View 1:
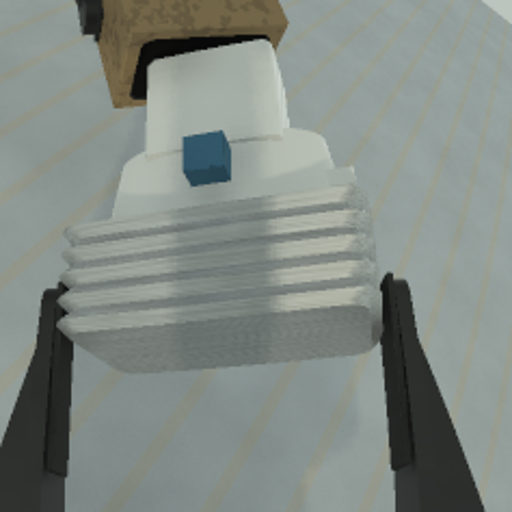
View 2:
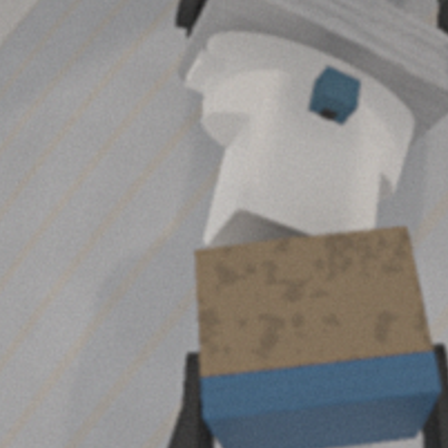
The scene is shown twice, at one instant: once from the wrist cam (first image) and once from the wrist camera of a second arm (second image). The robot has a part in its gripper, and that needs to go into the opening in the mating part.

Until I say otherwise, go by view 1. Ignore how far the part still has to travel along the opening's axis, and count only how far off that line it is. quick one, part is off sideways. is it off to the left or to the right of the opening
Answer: to the right

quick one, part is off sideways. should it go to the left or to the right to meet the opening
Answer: to the left
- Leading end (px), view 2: (284, 251)

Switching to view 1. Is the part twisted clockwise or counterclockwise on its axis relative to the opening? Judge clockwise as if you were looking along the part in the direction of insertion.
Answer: Counterclockwise

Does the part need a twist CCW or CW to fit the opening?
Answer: It needs a 29° twist CW.
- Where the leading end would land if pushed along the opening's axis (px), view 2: (286, 271)
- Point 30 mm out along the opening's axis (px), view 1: (240, 191)
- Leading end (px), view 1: (218, 75)

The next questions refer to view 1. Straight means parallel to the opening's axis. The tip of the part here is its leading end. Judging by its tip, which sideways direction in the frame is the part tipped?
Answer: Right

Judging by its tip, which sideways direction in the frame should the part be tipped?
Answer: Left
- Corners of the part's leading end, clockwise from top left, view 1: (150, 61), (267, 38), (282, 90), (175, 108)

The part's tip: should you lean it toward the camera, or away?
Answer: toward

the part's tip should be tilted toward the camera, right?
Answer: yes
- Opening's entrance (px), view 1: (198, 67)

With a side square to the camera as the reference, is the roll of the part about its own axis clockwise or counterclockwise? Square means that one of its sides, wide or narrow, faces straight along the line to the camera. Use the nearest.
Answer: Counterclockwise
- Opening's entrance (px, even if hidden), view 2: (303, 274)
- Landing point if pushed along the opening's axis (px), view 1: (213, 61)
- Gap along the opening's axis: 3.8 mm

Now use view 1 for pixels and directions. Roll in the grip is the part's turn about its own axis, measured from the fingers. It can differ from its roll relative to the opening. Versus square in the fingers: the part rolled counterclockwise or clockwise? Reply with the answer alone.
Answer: Counterclockwise
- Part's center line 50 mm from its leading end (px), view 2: (321, 46)
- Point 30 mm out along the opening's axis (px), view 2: (285, 139)
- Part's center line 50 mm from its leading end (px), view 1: (226, 304)

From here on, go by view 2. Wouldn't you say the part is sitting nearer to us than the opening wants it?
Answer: Yes

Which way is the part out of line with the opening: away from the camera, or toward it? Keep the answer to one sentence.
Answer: It is out of line toward the camera.
